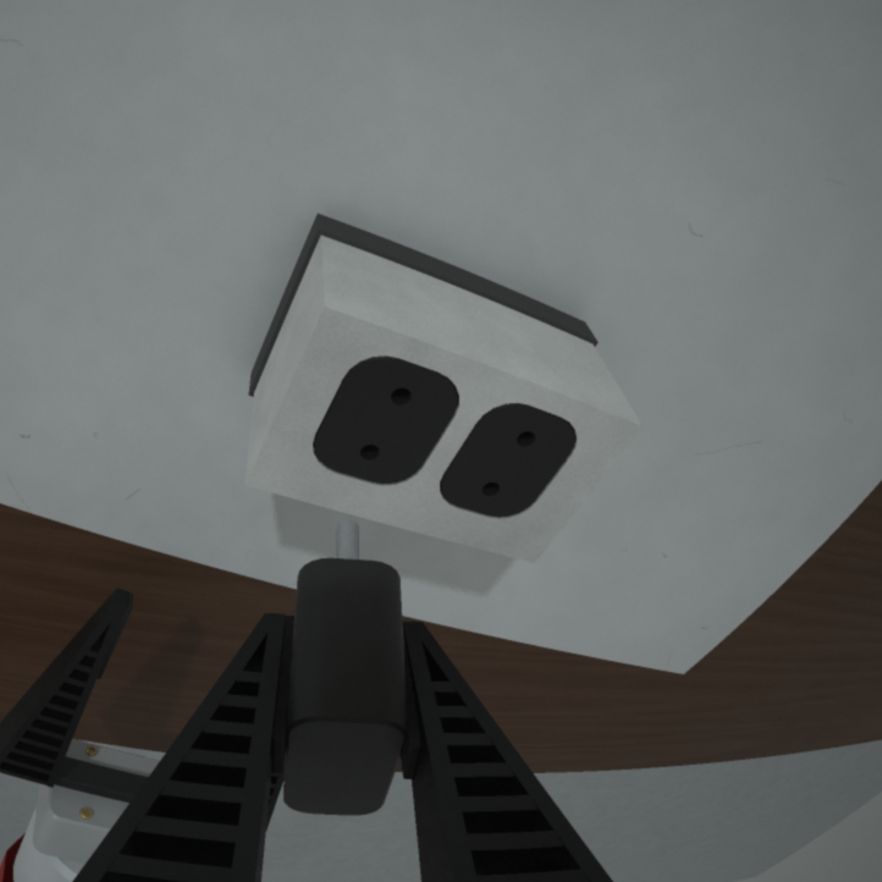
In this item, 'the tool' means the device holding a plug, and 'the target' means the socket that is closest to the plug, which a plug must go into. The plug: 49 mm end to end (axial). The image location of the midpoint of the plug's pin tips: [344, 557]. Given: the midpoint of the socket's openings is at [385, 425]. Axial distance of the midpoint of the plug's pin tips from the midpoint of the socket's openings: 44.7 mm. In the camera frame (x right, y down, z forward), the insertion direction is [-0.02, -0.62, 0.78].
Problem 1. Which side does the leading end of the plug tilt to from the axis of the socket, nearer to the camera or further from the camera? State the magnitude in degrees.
nearer, 0.5°

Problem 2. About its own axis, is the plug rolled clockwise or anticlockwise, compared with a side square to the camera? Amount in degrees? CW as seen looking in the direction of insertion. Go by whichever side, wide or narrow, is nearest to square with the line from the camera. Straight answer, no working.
clockwise, 3.9°

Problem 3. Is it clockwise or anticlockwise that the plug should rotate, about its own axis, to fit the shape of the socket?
clockwise

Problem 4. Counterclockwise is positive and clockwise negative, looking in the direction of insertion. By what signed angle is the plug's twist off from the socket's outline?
+18.5°

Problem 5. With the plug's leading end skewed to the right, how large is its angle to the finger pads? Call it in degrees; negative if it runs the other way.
0.0

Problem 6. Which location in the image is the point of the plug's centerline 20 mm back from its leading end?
[342, 637]

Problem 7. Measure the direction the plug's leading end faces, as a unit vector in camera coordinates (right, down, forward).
[0.04, -0.63, 0.77]

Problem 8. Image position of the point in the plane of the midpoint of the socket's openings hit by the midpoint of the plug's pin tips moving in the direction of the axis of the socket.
[336, 427]

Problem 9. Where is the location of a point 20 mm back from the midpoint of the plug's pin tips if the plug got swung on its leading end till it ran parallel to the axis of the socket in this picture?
[348, 636]
